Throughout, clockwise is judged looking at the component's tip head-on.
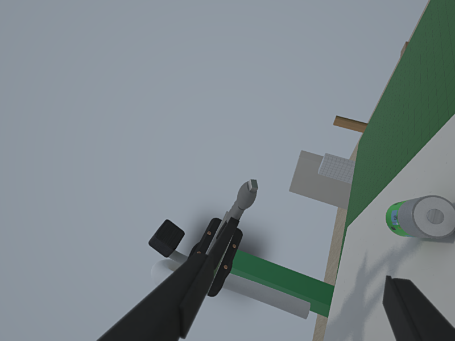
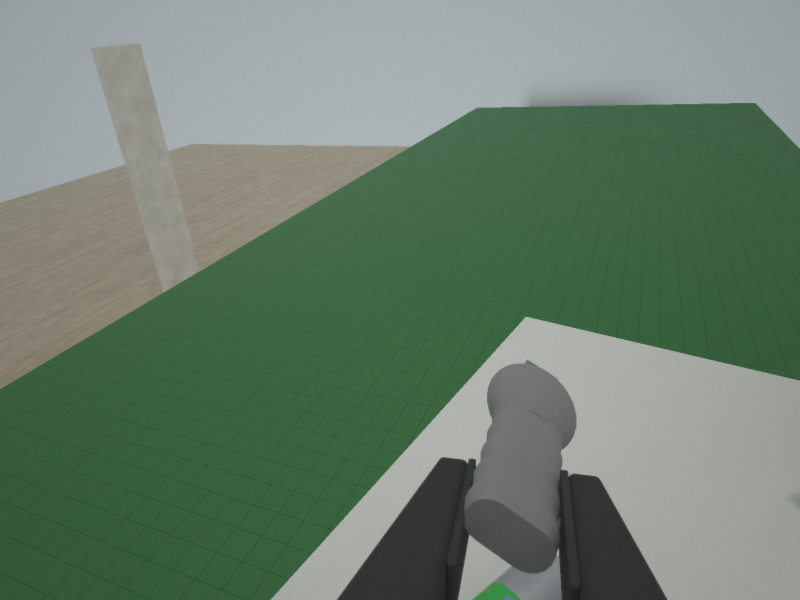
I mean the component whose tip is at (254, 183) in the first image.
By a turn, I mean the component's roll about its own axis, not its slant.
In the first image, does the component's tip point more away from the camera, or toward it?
Toward
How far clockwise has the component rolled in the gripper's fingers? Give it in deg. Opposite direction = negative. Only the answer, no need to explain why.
-29
